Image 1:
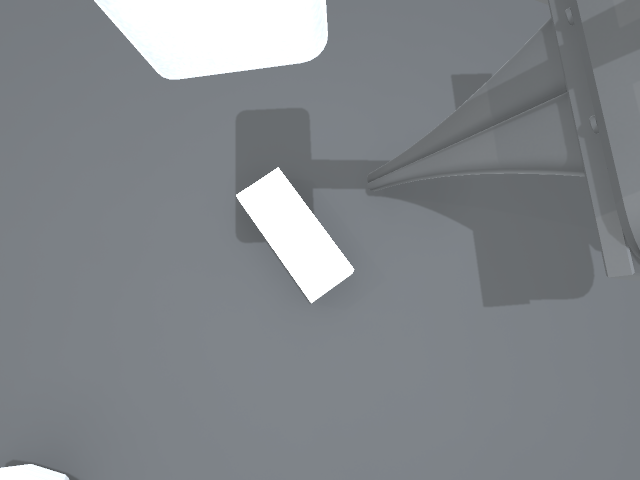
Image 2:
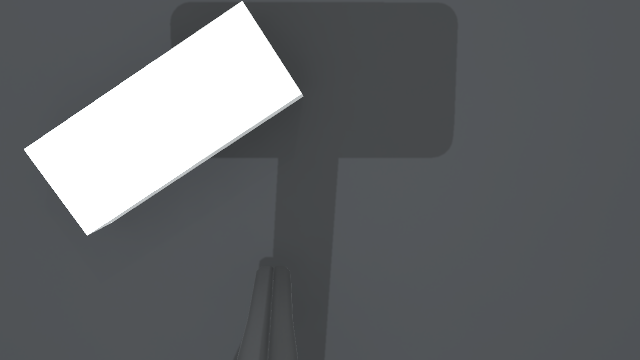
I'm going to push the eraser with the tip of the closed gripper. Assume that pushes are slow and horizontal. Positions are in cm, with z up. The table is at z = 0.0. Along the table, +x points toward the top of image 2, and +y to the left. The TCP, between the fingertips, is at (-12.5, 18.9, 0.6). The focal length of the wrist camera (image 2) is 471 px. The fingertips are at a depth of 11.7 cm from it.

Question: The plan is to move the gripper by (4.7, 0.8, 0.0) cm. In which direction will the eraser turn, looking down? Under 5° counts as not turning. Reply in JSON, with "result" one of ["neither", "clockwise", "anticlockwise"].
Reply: {"result": "anticlockwise"}
